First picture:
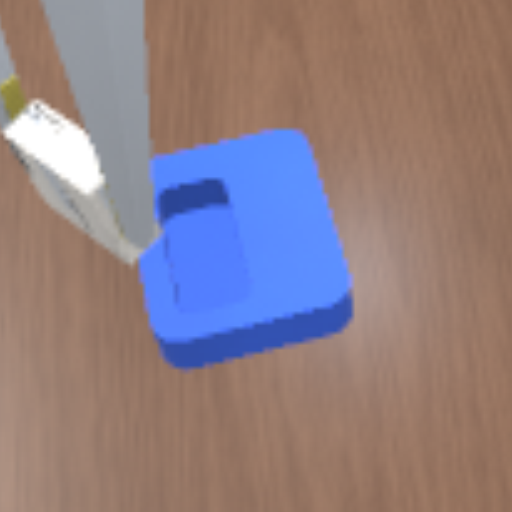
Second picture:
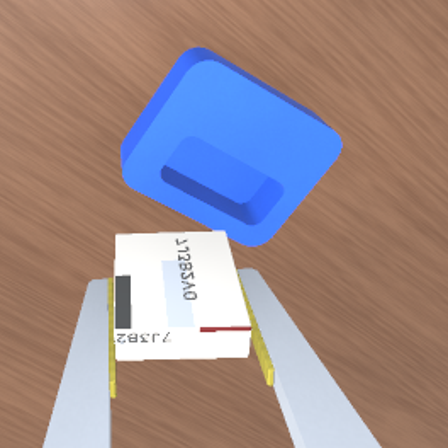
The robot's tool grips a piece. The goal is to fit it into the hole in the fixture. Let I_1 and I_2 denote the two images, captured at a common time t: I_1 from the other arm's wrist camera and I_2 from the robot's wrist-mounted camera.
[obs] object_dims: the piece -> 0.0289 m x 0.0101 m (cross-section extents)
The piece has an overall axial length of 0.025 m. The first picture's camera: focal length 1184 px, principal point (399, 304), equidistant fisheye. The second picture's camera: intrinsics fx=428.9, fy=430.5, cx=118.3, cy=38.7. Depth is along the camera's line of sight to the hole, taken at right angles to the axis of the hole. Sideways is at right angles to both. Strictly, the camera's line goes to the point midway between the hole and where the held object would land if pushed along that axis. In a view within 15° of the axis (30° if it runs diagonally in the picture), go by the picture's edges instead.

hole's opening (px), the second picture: (223, 182)
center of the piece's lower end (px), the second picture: (170, 245)
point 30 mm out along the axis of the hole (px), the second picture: (262, 267)
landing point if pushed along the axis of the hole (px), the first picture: (111, 240)
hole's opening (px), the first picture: (202, 243)
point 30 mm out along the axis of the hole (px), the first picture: (179, 152)

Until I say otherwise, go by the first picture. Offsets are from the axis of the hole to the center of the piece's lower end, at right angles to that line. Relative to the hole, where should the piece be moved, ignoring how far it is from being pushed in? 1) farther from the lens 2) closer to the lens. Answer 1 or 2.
2

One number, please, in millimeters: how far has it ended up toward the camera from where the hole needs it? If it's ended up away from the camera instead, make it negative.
-8.1 mm
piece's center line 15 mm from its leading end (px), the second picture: (176, 299)
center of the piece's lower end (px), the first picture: (103, 217)
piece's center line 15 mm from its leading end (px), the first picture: (78, 175)
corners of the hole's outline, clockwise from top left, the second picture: (187, 132), (289, 187), (255, 229), (155, 177)

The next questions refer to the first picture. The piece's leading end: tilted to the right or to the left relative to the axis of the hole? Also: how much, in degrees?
7 degrees right

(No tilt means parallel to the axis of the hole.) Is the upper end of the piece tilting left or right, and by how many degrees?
Left, 7 degrees
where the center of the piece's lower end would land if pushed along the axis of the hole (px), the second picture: (165, 223)

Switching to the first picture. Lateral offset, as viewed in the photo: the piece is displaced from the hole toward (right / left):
Left

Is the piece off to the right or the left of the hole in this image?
The left
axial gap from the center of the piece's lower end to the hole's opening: 0.84 cm
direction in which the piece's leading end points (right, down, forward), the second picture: [0.01, -0.39, 0.92]

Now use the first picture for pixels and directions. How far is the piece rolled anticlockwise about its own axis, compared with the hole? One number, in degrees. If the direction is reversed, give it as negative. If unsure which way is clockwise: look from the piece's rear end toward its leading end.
35

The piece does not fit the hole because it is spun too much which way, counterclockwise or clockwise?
counterclockwise

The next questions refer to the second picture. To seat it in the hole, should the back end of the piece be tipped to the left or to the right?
right

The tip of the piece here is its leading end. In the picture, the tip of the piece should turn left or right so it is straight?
left
